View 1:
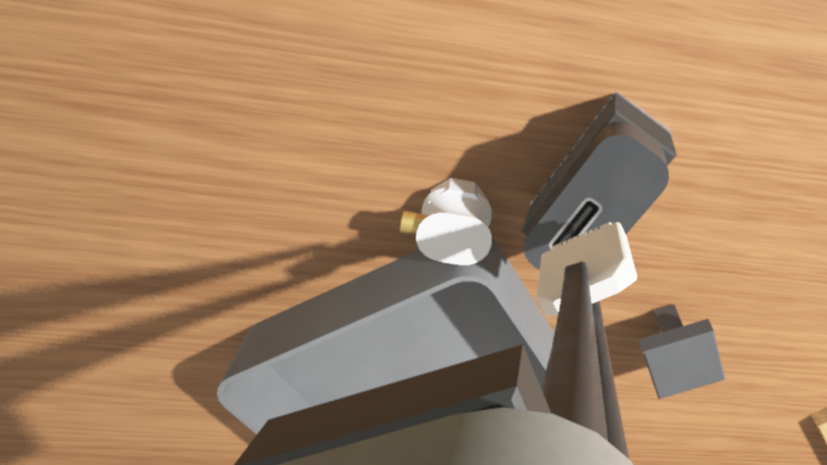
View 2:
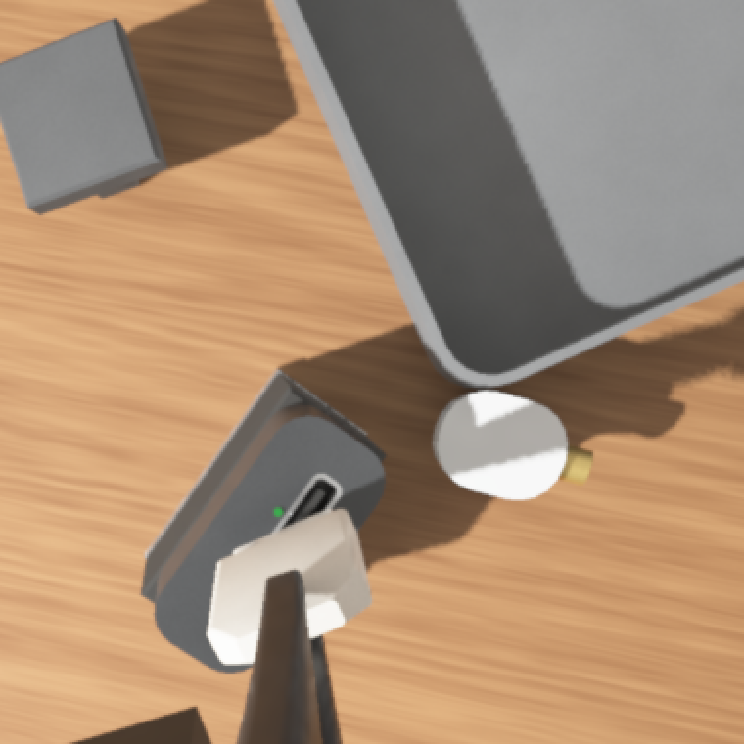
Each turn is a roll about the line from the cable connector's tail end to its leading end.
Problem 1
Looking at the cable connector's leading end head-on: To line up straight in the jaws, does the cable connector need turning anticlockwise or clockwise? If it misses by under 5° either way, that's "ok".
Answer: anticlockwise
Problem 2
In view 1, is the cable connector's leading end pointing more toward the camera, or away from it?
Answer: away
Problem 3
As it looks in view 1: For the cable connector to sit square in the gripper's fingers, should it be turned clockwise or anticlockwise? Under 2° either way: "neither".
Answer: clockwise
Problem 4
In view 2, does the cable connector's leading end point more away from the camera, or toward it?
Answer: away
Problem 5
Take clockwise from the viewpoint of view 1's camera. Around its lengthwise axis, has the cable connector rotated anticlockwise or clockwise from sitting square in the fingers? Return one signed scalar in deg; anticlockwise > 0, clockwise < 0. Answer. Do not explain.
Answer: 6.1
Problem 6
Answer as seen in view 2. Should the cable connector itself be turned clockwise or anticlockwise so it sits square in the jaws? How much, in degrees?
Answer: clockwise, 6.1°
